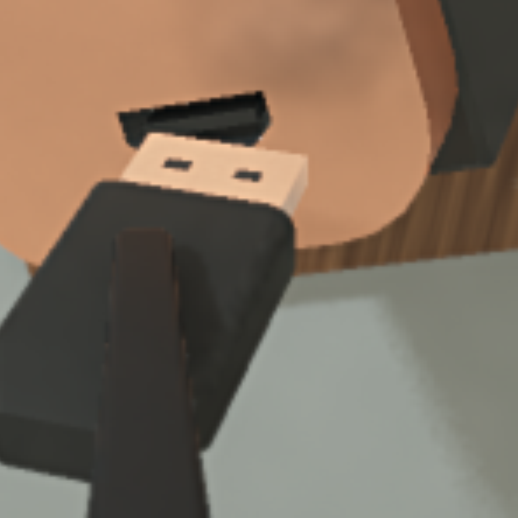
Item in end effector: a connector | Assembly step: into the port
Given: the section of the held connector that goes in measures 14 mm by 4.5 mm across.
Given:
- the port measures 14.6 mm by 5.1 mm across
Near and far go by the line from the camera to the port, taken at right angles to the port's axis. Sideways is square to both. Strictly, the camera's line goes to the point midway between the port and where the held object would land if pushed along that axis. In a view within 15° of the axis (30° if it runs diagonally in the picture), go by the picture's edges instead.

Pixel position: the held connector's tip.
(229, 165)
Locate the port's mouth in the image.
(196, 127)
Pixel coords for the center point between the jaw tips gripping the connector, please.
(144, 305)
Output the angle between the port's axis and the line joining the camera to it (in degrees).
32
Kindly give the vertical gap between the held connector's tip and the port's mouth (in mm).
9.4
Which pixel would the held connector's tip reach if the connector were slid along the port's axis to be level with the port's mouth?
(262, 117)
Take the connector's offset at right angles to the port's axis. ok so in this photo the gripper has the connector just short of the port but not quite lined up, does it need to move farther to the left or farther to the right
farther to the left
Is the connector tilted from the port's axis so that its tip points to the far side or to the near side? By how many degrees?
6 degrees to the near side
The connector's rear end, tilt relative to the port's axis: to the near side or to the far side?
far side
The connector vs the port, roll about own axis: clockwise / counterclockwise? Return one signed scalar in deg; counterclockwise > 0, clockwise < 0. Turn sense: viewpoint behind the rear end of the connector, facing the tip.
-17
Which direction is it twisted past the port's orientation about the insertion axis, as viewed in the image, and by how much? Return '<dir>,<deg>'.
clockwise,17
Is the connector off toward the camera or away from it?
toward
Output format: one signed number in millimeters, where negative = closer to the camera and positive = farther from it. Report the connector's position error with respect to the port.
-4.9
